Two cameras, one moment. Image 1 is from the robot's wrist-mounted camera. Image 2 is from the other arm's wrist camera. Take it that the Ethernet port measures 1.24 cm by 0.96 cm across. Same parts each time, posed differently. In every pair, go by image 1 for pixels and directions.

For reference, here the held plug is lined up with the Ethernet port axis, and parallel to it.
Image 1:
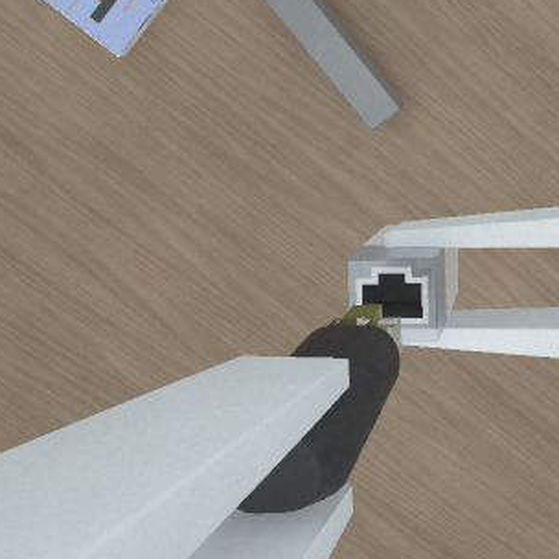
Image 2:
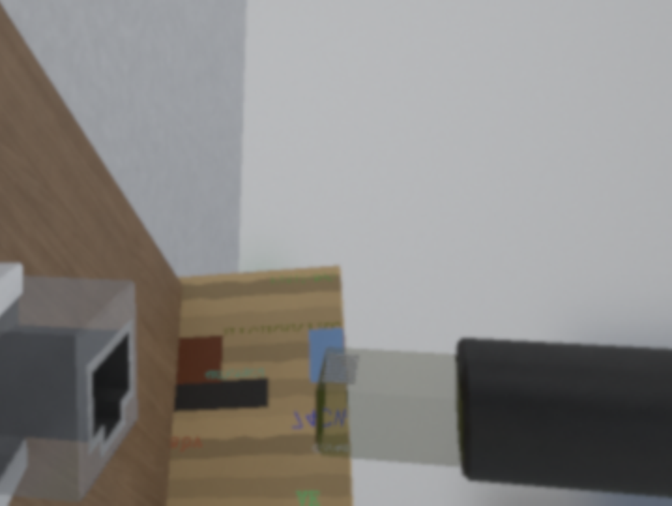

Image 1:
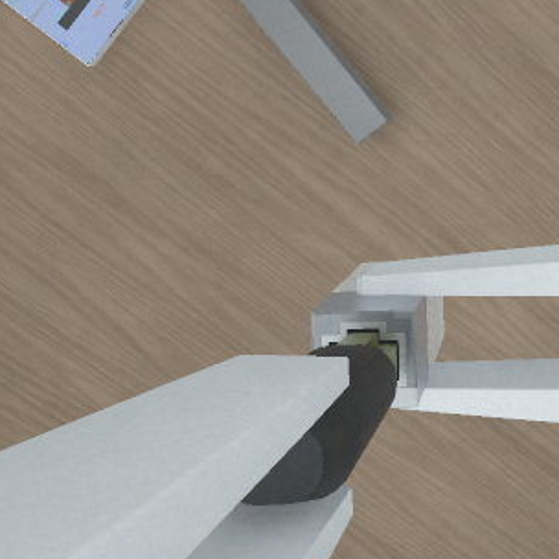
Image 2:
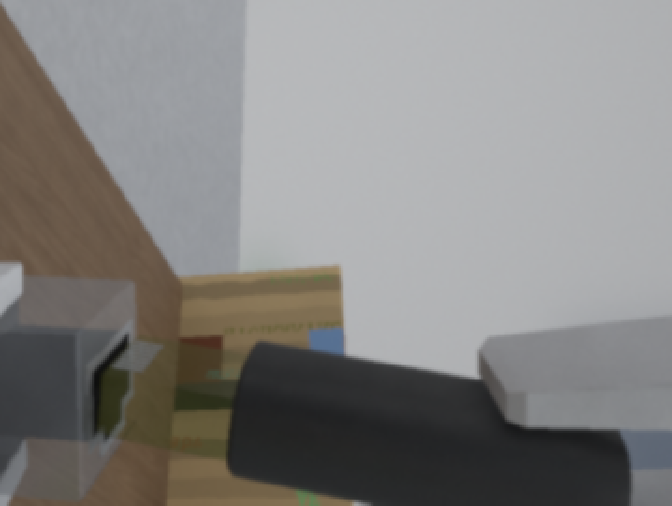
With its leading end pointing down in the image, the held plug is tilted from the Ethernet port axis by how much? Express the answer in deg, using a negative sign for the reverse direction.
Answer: 6.4
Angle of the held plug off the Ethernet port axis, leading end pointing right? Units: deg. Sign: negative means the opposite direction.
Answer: -0.8
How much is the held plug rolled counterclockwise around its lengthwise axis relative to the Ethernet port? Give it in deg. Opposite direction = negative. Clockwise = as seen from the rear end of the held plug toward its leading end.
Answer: 0.0
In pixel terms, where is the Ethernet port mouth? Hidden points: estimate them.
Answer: (364, 361)
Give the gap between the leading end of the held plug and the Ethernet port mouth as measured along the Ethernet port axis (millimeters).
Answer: 1 mm

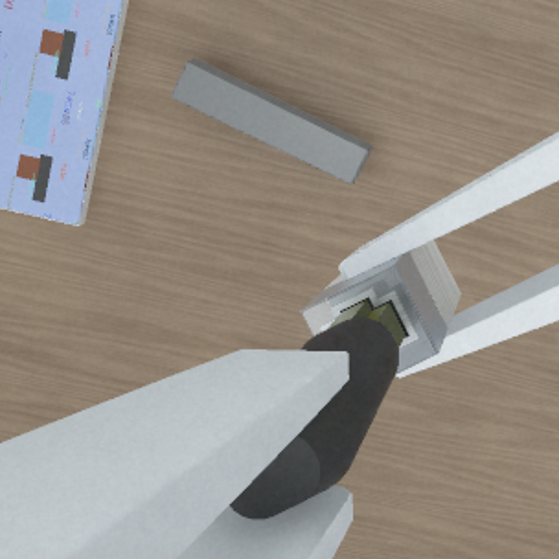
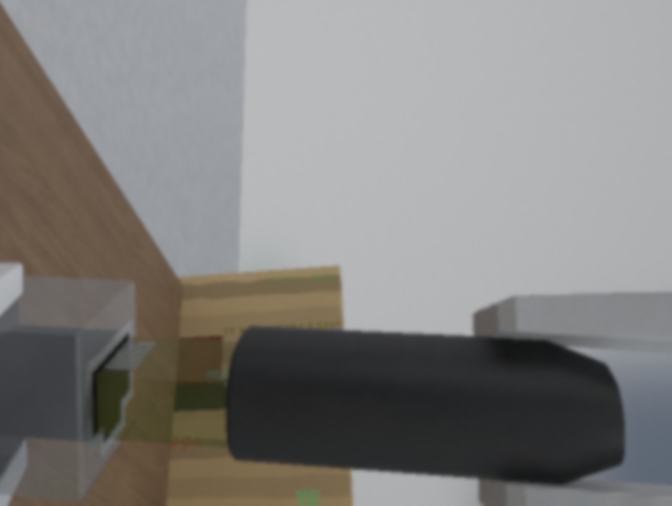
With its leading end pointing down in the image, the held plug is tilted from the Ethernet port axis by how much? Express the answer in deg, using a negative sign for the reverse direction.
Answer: -0.4
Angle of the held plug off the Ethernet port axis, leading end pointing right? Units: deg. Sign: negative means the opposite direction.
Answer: -0.1
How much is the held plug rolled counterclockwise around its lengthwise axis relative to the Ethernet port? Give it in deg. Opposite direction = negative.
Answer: 0.0
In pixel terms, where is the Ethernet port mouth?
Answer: (369, 332)
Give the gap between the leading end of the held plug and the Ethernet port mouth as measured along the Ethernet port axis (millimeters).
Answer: 0 mm

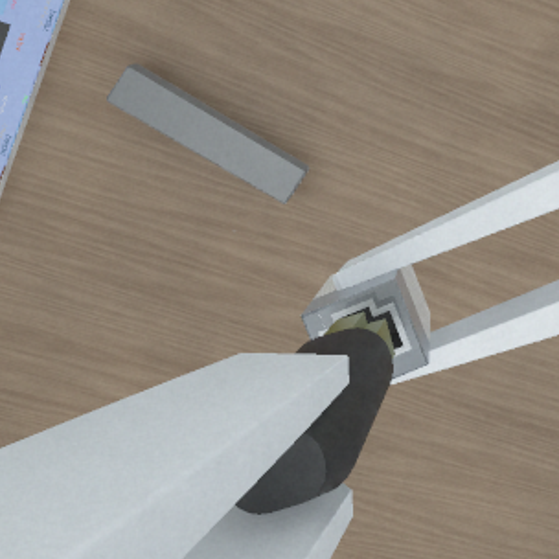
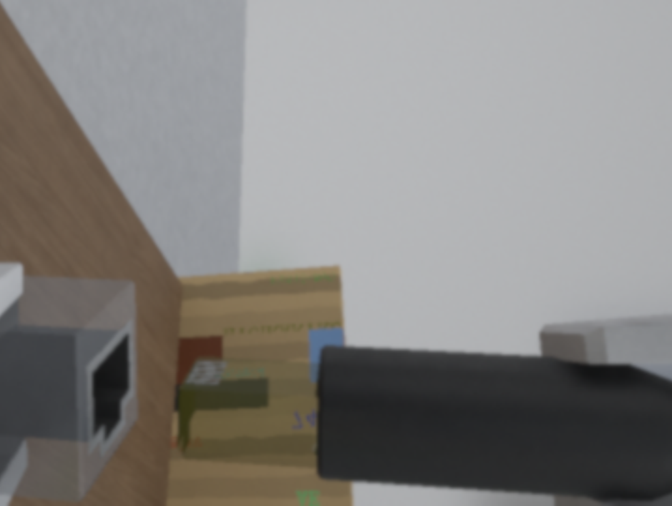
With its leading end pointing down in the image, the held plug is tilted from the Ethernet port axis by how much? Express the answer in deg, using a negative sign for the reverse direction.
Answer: -0.3
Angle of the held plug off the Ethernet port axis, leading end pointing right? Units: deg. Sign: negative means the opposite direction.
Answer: 4.4
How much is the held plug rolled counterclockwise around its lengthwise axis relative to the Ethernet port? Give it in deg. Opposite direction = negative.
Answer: -5.7
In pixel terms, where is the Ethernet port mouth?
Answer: (365, 340)
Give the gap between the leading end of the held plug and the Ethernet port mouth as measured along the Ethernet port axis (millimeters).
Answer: 9 mm
